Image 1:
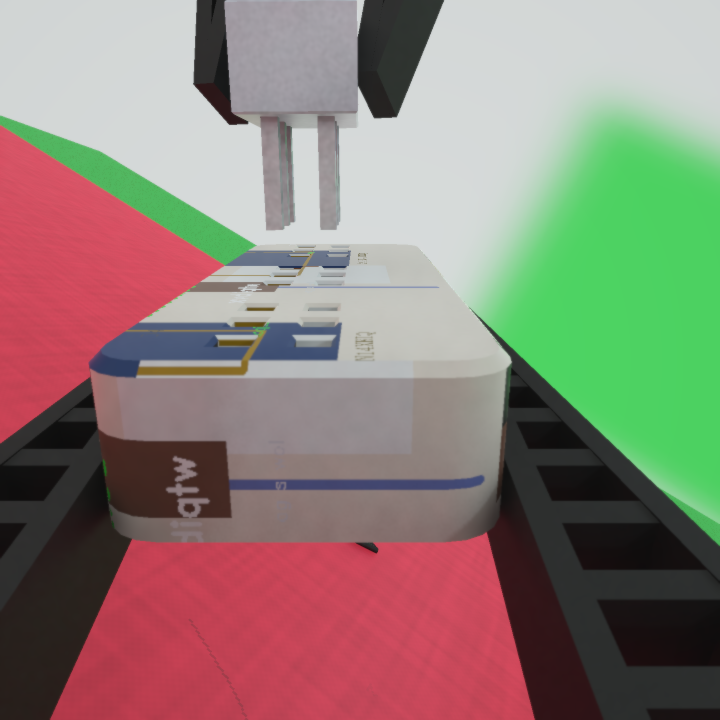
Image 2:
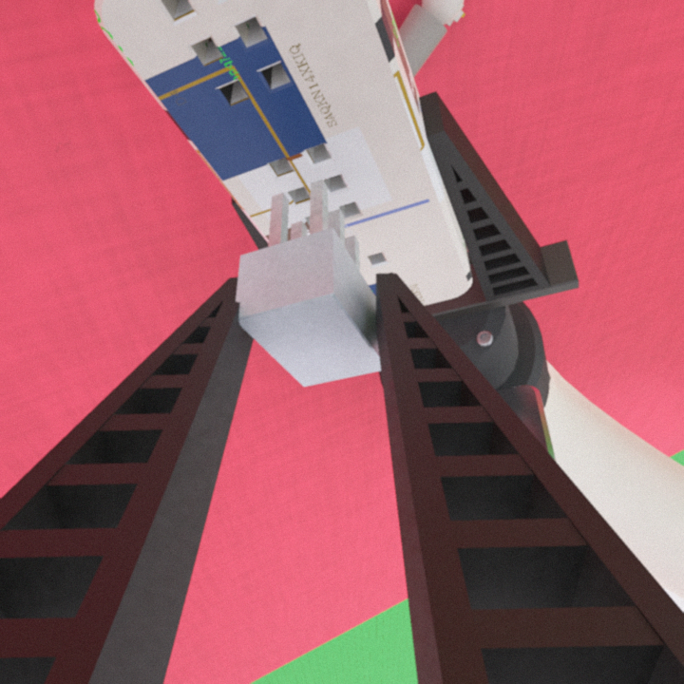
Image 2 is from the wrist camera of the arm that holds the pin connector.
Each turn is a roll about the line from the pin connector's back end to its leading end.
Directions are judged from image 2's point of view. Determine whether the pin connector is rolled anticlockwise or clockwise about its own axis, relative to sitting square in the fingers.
anticlockwise
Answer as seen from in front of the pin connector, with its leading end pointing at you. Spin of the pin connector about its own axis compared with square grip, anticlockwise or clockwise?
clockwise
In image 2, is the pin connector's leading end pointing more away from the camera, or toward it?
away
